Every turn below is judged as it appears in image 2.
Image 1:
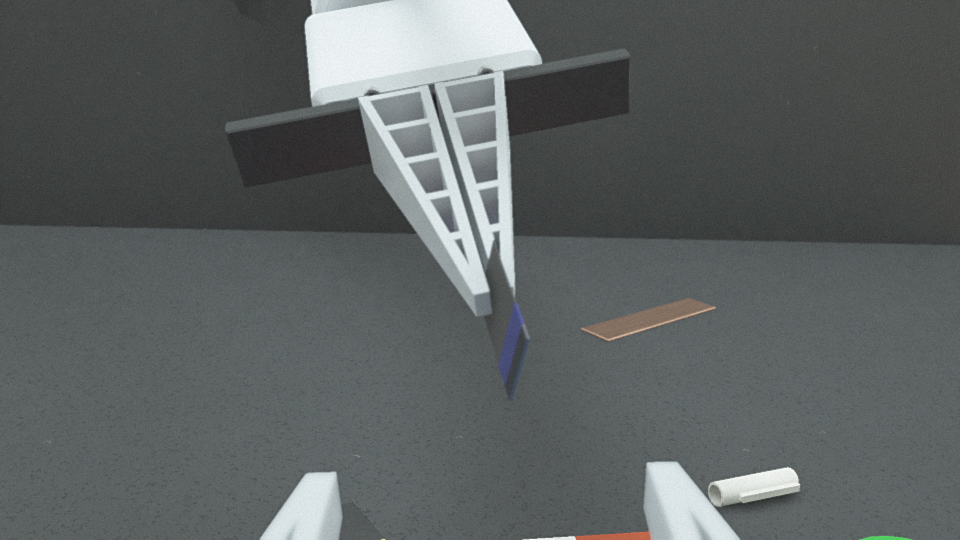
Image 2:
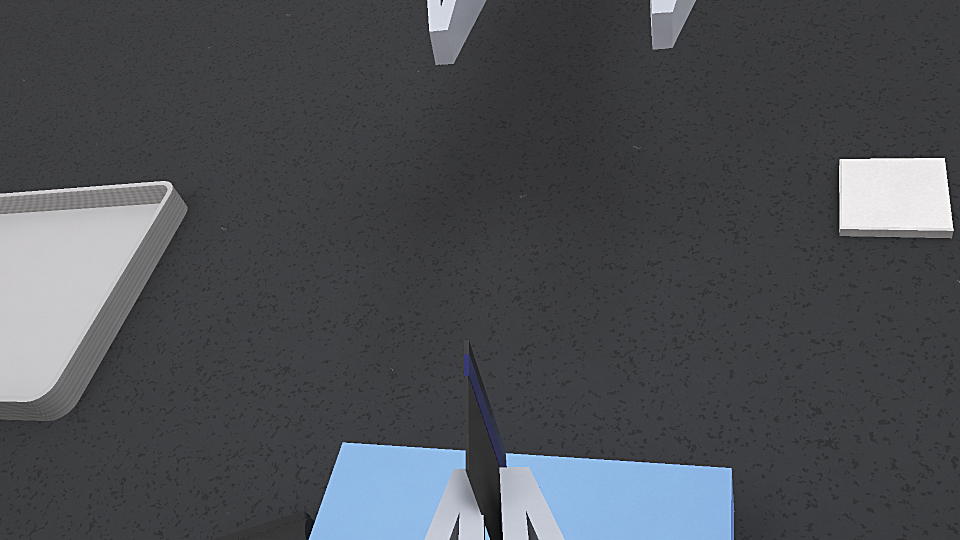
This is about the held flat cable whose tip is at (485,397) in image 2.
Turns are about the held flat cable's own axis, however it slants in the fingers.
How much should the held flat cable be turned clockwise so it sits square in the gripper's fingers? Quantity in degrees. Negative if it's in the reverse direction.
14

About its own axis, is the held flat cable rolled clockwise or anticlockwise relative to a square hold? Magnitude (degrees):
14° anticlockwise
